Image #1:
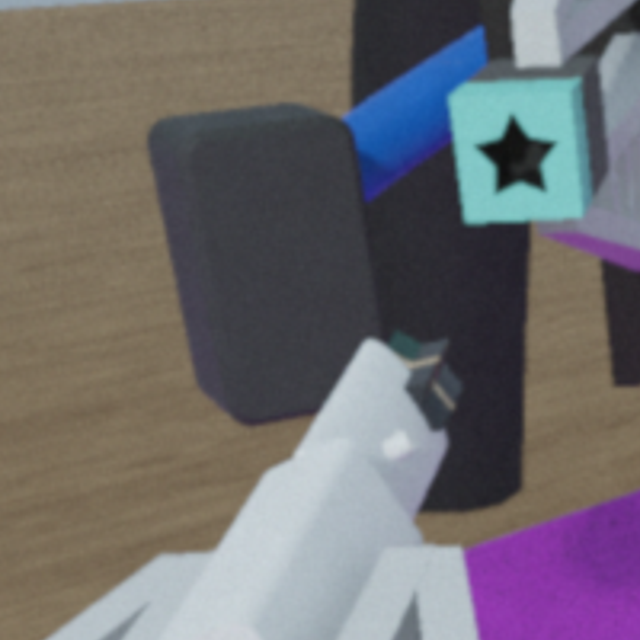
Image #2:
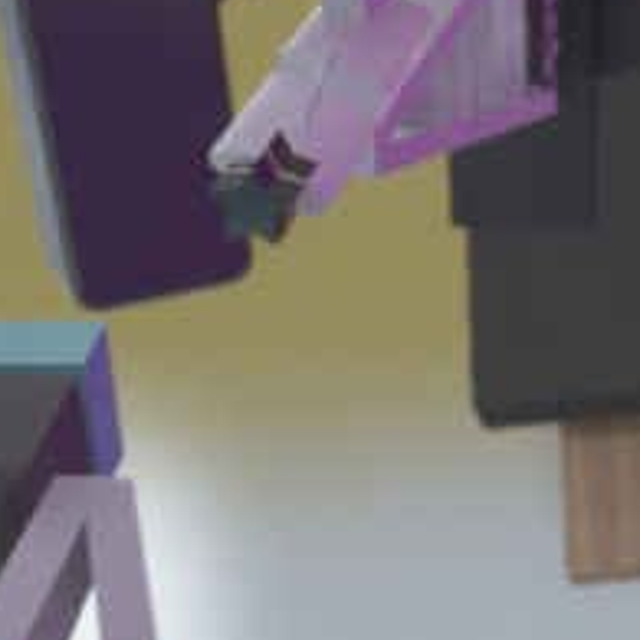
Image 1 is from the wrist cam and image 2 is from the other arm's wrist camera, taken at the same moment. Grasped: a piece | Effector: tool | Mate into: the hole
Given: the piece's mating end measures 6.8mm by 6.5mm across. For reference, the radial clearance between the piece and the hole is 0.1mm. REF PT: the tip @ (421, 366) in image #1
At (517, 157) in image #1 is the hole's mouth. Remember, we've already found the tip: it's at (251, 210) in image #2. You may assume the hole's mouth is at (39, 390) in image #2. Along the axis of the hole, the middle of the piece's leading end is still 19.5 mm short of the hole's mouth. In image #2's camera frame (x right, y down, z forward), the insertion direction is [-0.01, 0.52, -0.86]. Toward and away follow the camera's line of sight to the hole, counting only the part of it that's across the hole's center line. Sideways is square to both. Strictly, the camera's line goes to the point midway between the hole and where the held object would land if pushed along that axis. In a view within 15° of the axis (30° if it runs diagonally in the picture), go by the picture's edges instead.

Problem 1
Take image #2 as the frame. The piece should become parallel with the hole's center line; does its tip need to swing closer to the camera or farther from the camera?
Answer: Closer
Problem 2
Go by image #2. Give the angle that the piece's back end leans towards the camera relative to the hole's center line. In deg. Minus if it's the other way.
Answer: +4
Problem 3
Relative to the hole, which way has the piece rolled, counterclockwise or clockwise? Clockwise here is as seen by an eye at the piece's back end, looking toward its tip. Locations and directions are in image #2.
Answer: Counterclockwise
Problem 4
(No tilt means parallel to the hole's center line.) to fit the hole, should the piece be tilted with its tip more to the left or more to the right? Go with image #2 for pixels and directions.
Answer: right
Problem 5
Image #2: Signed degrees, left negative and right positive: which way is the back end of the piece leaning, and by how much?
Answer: +4°
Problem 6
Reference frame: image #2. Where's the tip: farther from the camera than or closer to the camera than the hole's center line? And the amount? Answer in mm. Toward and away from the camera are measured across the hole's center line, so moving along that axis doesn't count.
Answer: Closer, 12.0 mm
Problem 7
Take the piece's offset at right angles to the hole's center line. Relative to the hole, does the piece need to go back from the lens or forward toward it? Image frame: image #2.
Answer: Back from the lens, 12.0 mm.
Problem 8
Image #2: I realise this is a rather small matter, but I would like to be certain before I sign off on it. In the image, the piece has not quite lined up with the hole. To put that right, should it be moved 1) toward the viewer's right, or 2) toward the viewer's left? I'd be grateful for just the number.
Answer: 2
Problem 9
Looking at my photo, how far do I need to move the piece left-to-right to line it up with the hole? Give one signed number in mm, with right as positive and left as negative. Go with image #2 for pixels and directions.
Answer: -7.8 mm
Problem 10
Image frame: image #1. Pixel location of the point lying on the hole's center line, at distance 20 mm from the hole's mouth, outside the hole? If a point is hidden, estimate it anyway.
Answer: (477, 206)
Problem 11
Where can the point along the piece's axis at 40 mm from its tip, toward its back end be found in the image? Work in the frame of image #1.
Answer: (289, 614)
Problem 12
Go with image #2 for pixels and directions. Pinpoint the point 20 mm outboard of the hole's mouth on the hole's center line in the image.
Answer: (100, 283)
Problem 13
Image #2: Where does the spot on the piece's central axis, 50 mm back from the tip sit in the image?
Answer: (375, 26)
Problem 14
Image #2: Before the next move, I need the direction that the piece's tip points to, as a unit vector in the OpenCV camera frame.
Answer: [-0.12, 0.54, -0.84]
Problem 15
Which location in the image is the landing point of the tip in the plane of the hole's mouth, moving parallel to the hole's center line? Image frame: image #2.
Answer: (209, 307)
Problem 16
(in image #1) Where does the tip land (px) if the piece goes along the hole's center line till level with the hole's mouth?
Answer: (464, 304)
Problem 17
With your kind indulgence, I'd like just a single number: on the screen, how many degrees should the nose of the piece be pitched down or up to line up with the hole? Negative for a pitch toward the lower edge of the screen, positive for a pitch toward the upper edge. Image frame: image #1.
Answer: -6°
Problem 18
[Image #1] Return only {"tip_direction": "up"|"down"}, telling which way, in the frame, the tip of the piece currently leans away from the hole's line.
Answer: {"tip_direction": "up"}
